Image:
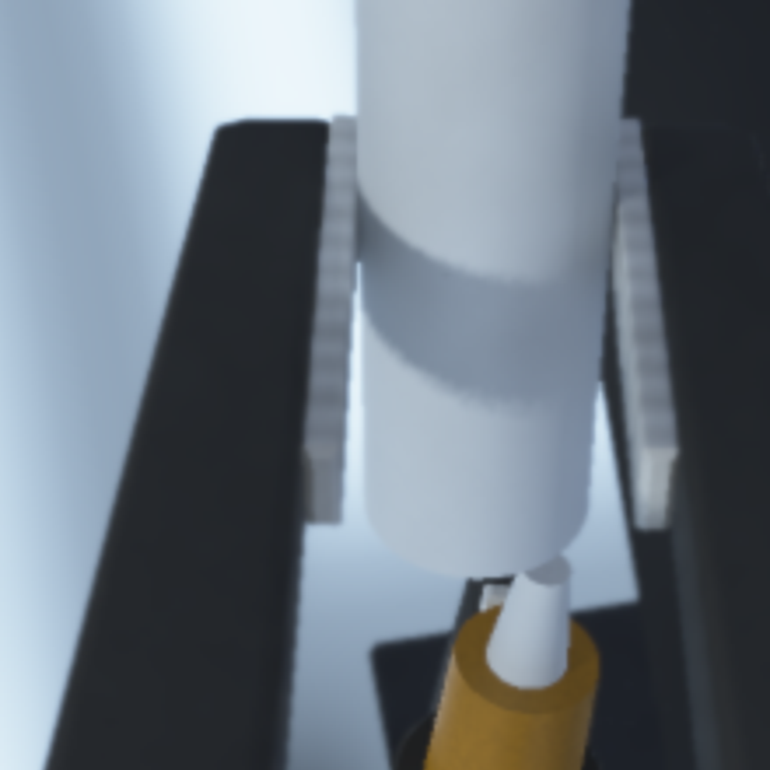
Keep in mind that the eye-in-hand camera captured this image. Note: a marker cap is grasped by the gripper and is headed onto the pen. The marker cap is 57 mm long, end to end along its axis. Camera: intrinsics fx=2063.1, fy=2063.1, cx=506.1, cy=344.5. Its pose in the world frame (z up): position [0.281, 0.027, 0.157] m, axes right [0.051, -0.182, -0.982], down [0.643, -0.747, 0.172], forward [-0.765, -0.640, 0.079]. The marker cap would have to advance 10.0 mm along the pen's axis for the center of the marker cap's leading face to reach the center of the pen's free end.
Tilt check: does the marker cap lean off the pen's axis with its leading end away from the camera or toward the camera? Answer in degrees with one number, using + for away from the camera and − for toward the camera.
1
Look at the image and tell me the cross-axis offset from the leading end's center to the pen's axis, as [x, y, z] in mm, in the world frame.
[-3.8, -2.1, -6.2]
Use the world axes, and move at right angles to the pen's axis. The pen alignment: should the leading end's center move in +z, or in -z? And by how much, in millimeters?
-z, 6.2 mm
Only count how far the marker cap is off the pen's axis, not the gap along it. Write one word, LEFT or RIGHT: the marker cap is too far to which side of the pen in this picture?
LEFT
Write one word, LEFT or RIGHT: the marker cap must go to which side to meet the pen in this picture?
RIGHT
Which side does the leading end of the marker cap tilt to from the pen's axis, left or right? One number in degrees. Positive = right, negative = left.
6
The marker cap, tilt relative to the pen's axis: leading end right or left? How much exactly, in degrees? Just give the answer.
Right, 6°
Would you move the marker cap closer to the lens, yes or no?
No
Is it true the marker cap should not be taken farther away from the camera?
No
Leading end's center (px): (476, 499)
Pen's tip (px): (546, 567)
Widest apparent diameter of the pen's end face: 51 px
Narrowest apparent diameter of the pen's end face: 36 px
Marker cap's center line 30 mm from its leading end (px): (487, 124)
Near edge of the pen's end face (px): (543, 585)
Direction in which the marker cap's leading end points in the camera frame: [-0.03, 0.76, 0.64]
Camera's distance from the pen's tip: 14.8 cm
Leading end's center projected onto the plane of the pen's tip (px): (457, 601)
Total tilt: 6°
